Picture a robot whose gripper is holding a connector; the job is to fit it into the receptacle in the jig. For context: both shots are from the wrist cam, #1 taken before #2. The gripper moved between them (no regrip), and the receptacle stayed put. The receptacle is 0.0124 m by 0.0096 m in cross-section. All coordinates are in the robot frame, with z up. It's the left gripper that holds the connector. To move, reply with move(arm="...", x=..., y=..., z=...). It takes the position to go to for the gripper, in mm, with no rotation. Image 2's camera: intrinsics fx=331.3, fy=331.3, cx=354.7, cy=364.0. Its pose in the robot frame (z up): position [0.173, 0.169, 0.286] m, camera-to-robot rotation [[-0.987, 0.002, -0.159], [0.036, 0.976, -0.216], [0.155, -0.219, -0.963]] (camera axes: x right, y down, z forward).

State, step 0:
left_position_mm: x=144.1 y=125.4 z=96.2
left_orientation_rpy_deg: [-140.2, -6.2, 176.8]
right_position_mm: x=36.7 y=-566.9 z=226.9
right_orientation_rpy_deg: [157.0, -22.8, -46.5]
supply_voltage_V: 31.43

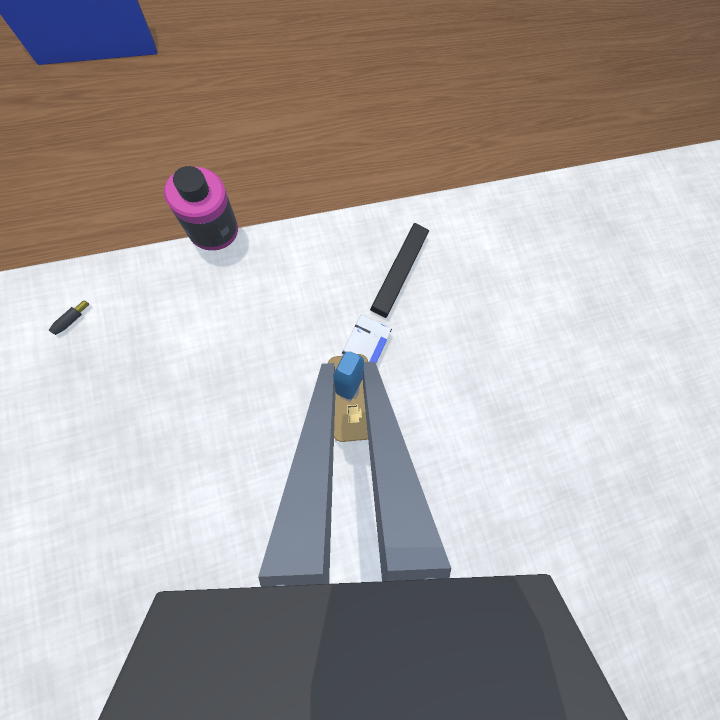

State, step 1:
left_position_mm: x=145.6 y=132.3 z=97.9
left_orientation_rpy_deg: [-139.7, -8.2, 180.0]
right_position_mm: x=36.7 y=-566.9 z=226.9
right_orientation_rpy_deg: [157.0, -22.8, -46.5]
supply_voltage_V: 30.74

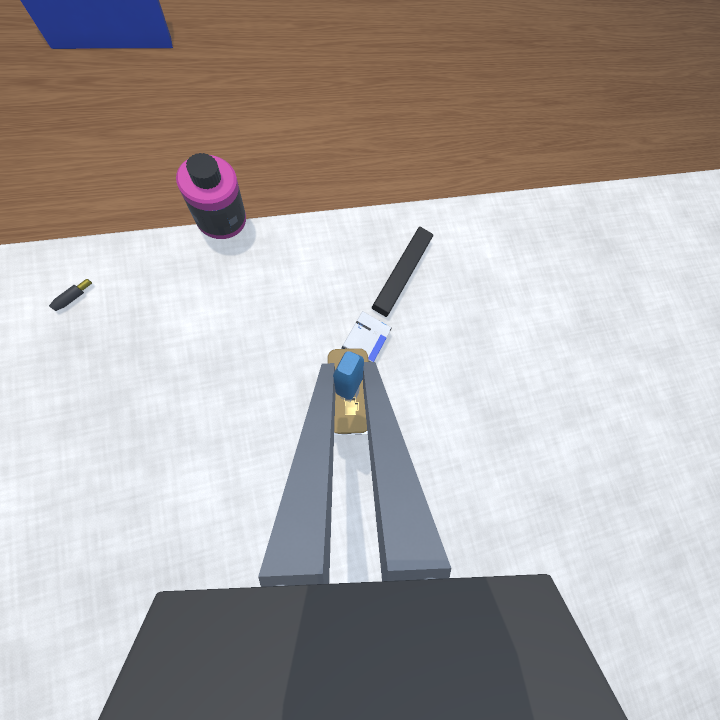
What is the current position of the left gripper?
x=145.6 y=132.3 z=97.9
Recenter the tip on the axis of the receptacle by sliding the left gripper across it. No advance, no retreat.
move(arm="left", x=145.7, y=136.6, z=97.9)
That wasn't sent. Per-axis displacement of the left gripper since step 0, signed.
x=1.5 y=6.9 z=1.7
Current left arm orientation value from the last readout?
[-139.7, -8.2, 180.0]
